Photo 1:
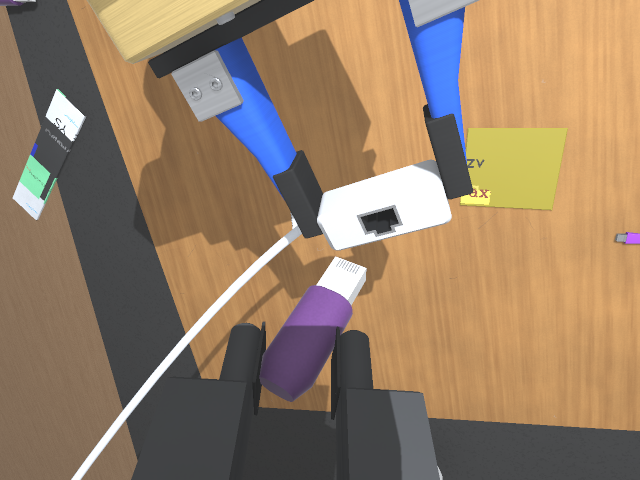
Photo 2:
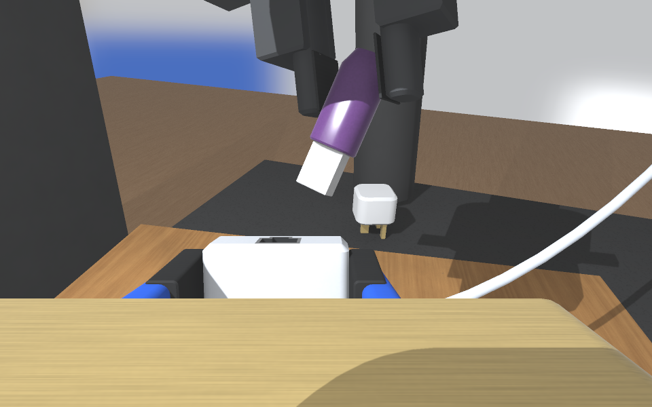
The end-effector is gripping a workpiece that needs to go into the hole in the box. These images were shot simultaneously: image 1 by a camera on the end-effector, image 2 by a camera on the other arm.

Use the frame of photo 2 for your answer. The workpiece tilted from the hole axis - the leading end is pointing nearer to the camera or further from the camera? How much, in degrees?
Further, 2°

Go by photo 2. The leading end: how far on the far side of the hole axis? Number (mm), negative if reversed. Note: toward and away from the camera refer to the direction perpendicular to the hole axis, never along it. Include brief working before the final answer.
Photo 2: leading end at (314, 189), hole at (279, 240)
Photo 1: leading end at (351, 267), hole at (379, 220)
Let g be the gap along the axis, d the offset away from photo 2's camera, and s the offset to the right in photo 2
s ≈ 11.9 mm
In photo 2 it looks 17.1 mm out along the axis: 0.98 g + 0.19 d - 0.01 s = 17.1
In photo 1 it looks 16.5 mm out along the axis: 0.59 g + 0.73 d + 0.33 s = 16.5
Solving: g = 16.9 mm, d = 3.6 mm
Answer: 3.6

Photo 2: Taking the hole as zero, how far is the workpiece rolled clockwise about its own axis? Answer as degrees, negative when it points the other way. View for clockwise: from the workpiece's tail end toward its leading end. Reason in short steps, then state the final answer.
Across its leading end, its midline runs from (300, 182) to (328, 196)
Matched to the hole, that would run from (298, 182) to (329, 196)
So it's rolled about 23° clockwise
Answer: 23

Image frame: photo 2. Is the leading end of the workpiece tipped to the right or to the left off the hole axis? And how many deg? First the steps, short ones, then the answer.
Leading end at (314, 189)
30 mm back along its center line: (350, 106)
If it were straight, that would be at (313, 98)
The difference has a component of 36.2 px to the right
At about 3.01 px/mm, that's 36.2 / 3.01 = 12.0 mm
Its tail end leans asin(12.0 / 30) = 24° that way, so its leading end points to the left
Answer: Left, 24°

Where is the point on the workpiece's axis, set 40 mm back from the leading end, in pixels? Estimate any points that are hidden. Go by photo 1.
(289, 366)

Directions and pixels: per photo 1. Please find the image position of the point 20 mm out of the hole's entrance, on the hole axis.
(378, 257)

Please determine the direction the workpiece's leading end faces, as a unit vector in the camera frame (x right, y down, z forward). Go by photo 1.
[0.48, -0.67, 0.56]

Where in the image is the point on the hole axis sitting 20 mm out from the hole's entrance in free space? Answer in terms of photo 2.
(278, 180)

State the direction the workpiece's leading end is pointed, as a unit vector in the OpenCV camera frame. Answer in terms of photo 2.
[-0.40, 0.91, 0.11]

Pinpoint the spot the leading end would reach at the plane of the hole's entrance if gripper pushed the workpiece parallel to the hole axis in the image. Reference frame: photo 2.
(314, 238)

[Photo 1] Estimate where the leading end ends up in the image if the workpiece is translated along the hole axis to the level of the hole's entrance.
(354, 237)
